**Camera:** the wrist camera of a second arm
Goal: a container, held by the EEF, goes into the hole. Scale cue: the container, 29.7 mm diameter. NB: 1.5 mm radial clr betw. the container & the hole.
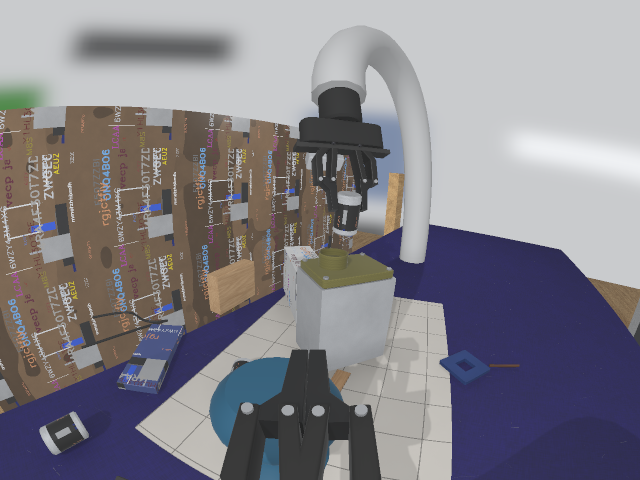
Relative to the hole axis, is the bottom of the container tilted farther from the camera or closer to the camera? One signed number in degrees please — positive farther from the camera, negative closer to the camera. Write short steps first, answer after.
If it were straight, the container would be seen about 77° from end-on
It's seen about 69° from end-on
Its top leans 77 - 69 = 8° closer to the camera, so its bottom points farther from the camera
Final answer: 8
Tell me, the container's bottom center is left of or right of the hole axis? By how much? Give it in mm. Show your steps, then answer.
Bottom at (344,232), hole at (333,252)
Gap along the axis ≈ 22.2 mm
Pushed straight in, it lands at (343,249)
Its miss has a component of 9.4 px right
Scale that way ≈ 0.82 px/mm
Offset = 9.4 / 0.82 = 11.5 mm
Final answer: 11.5 mm right
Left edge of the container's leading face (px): (334,230)
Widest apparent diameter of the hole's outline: 27 px
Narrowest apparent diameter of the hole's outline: 8 px
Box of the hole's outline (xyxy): [319, 248, 347, 256]
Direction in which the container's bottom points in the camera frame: [-0.09, 0.91, 0.40]
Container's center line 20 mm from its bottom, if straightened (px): (345,215)
